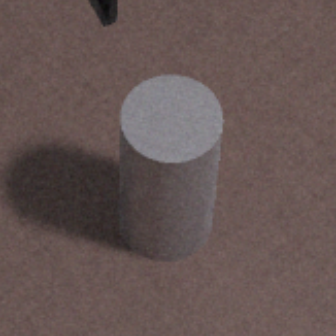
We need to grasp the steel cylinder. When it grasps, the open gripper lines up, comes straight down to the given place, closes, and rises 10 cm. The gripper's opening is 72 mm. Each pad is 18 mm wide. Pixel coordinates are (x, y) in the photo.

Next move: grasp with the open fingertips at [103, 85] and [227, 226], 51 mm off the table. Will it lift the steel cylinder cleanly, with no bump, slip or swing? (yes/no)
yes
